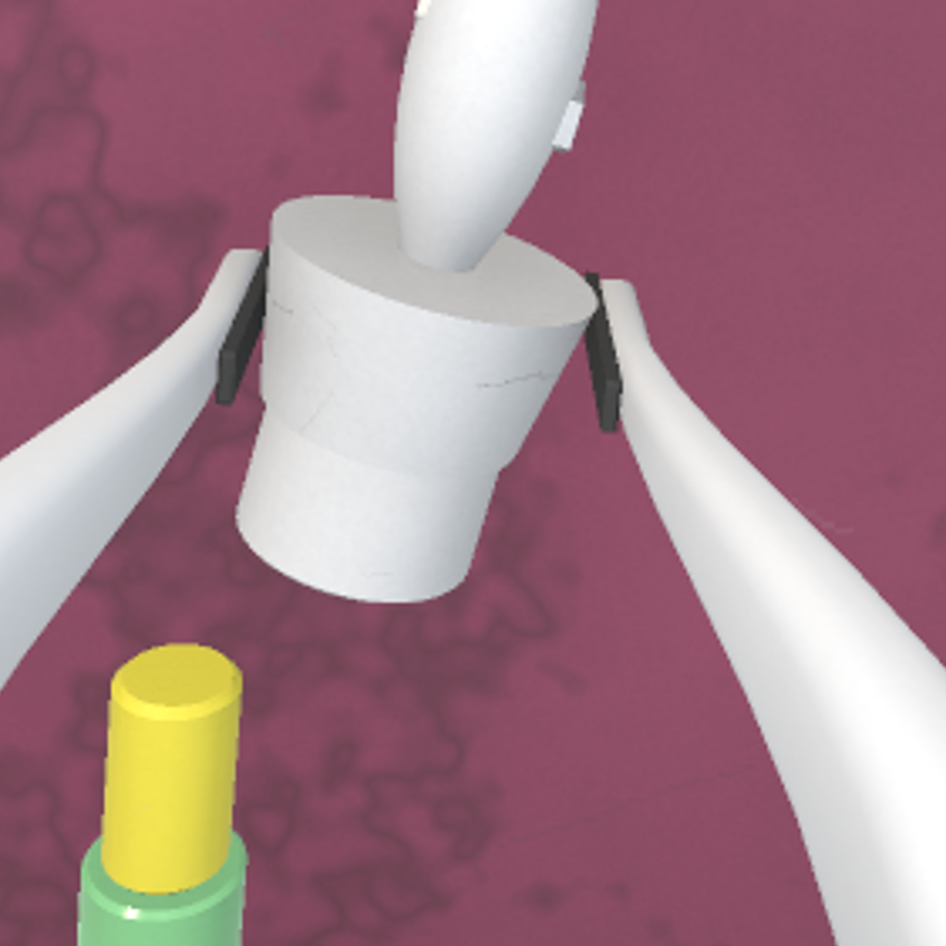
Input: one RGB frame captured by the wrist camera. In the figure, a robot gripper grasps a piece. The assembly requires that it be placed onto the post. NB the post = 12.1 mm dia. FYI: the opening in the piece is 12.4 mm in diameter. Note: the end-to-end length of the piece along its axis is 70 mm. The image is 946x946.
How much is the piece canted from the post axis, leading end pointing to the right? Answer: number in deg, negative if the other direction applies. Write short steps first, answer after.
Leading end at (353, 538)
50 mm back along its center line: (498, 49)
If it were straight, that would be at (399, 32)
The difference has a component of 100.5 px to the right
At about 10.95 px/mm, that's 100.5 / 10.95 = 9.2 mm
Its tail end leans asin(9.2 / 50) = 11° that way, so its leading end points to the left
=> -11
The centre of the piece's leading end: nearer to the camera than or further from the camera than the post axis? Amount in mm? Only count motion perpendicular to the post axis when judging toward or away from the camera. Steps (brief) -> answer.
Leading end at (353, 538), post at (178, 674)
Gap along the axis ≈ 13.5 mm
Pushed straight on, it lands at (342, 664)
Its miss has a component of 10.4 px further from the camera
Scale that way ≈ 5.92 px/mm
Offset = 10.4 / 5.92 = 1.8 mm
=> 1.8 mm further
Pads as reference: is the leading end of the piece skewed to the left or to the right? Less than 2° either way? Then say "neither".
left
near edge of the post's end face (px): (172, 706)
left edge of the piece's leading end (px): (235, 515)
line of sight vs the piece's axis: 63°
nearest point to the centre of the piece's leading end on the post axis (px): (186, 544)
